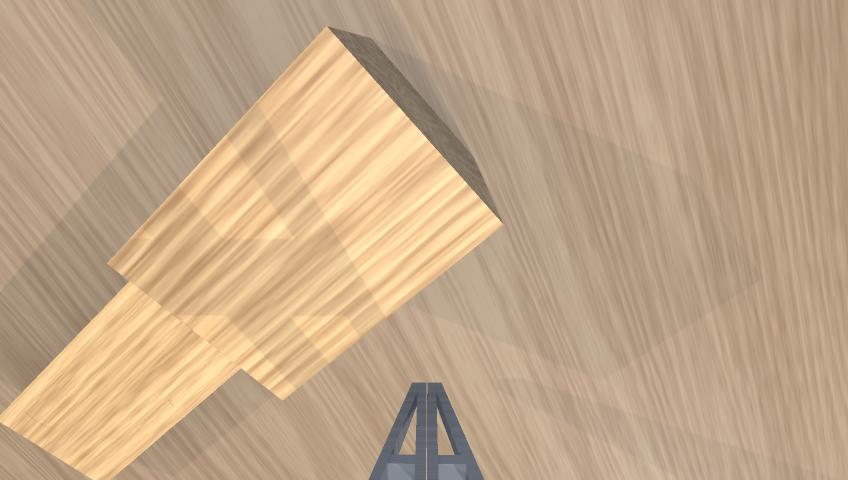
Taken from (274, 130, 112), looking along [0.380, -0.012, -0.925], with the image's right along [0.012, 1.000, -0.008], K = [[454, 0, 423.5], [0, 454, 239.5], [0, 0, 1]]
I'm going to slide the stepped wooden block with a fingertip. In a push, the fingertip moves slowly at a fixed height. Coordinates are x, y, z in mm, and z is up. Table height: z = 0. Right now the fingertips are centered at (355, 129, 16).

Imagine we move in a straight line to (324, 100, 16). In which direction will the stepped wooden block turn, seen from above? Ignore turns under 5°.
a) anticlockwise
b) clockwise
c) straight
c
